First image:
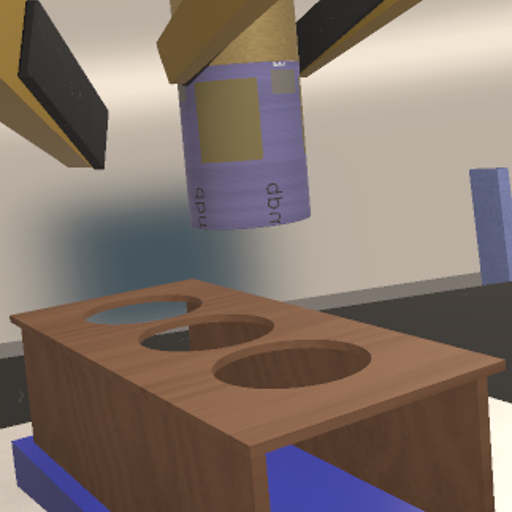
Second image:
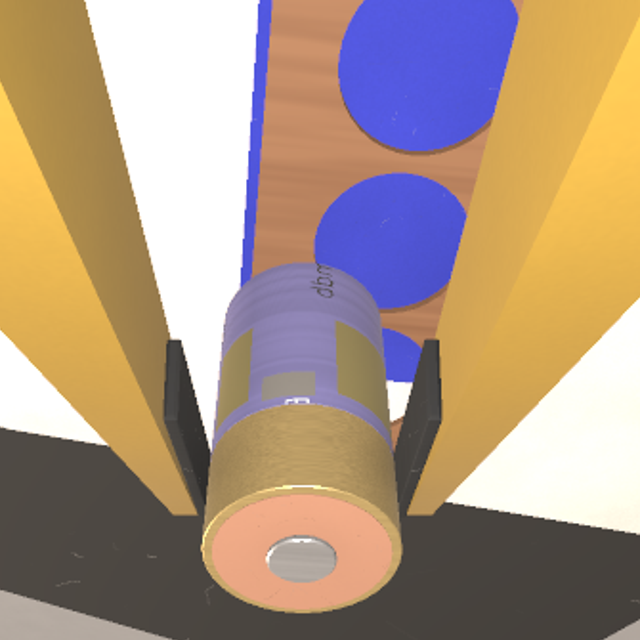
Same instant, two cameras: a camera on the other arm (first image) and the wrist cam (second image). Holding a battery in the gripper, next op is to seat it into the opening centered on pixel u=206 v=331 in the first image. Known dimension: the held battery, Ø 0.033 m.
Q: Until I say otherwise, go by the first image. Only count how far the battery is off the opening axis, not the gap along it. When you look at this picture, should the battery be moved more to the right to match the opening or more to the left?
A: left
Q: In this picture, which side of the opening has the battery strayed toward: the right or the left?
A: It has strayed toward the right.
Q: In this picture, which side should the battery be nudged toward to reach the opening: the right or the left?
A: It should be nudged toward the left.
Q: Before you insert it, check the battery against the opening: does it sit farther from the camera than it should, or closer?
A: Farther
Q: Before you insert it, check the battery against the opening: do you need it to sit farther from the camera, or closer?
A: Closer
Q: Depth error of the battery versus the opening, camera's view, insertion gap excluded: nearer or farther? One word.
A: farther
